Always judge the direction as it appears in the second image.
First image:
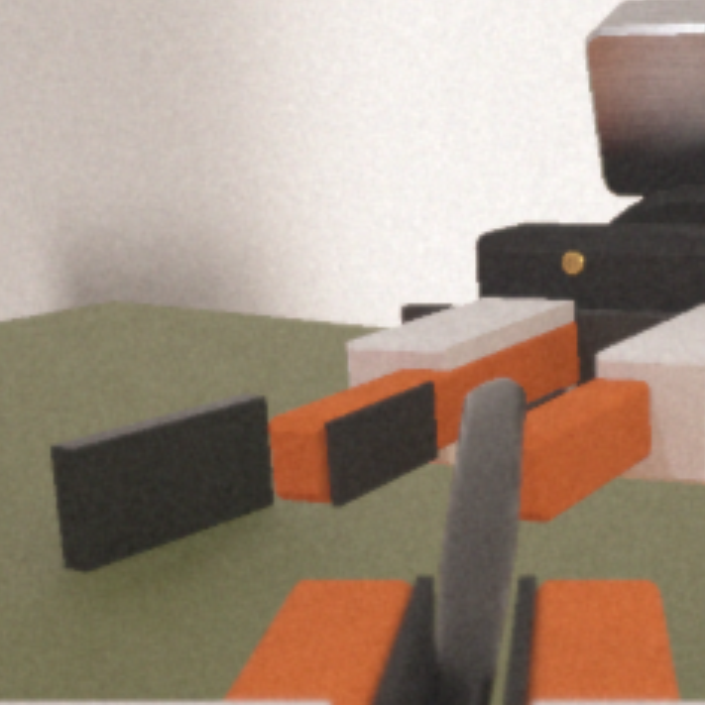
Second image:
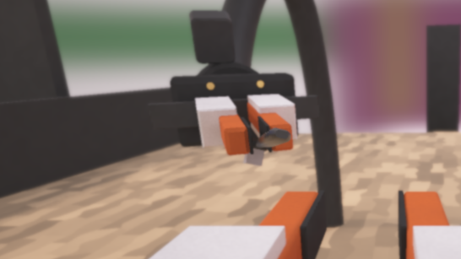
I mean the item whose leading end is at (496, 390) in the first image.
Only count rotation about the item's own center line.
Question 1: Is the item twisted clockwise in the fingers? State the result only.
yes
